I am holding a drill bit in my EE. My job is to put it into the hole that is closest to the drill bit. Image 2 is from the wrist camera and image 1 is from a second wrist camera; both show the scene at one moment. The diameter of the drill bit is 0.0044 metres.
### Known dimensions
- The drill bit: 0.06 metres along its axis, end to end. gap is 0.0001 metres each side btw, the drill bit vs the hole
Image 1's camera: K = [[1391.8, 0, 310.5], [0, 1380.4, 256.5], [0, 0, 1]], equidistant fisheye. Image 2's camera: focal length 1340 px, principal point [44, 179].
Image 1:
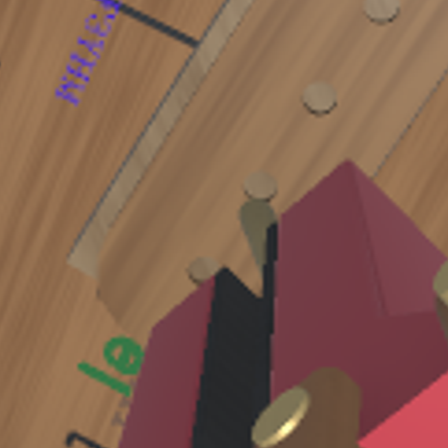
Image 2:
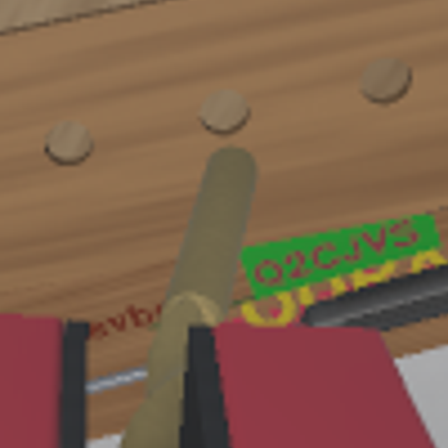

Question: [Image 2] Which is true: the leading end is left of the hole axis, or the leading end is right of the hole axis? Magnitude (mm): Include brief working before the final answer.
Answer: Leading end at [232, 168], hole at [224, 113]
Gap along the axis ≈ 11.2 mm
Pushed straight in, it lands at [221, 118]
Its miss has a component of 4.6 px left
Scale that way ≈ 10.94 px/mm
Offset = 4.6 / 10.94 = 0.4 mm
Final answer: left, 0.4 mm
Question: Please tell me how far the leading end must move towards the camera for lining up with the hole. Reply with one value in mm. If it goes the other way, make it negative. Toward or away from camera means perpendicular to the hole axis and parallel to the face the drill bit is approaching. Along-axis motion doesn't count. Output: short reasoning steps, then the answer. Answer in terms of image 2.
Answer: Image 2: leading end at [232, 168], hole at [224, 113]
Image 1: leading end at [255, 214], hole at [260, 187]
Let g be the gap along the axis, d the offset away from image 2's camera, and s the offset to the right in image 2
s ≈ -0.4 mm
In image 2 it looks 4.7 mm out along the axis: 0.39 g + 0.92 d = 4.7
In image 1 it looks 3.4 mm out along the axis: 0.35 g - 0.37 d + 0.86 s = 3.4
Solving: g = 11.1 mm, d = 0.4 mm
Final answer: 0.4
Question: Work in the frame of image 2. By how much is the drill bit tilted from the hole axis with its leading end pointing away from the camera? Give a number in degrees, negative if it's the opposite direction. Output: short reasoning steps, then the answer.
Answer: Leading end at [232, 168]
30 mm back along its center line: [185, 347]
If it were straight, that would be at [276, 361]
The difference has a component of 27.2 px towards the camera
At about 13.15 px/mm, that's 27.2 / 13.15 = 2.1 mm
Its back end leans asin(2.1 / 30) = 4° that way, so its leading end points away from the camera
Final answer: 4
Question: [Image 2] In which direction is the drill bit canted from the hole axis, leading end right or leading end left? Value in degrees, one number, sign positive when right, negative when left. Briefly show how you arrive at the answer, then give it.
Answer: Leading end at [232, 168]
30 mm back along its center line: [185, 347]
If it were straight, that would be at [276, 361]
The difference has a component of 85.8 px left
At about 15.54 px/mm, that's 85.8 / 15.54 = 5.5 mm
Its back end leans asin(5.5 / 30) = 11° that way, so its leading end points right
Final answer: 11
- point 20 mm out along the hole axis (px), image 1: [253, 245]
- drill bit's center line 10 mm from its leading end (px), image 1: [264, 234]
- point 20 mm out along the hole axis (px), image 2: [247, 209]
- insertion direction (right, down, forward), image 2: [0.03, -0.42, 0.91]
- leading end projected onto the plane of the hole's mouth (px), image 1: [259, 183]
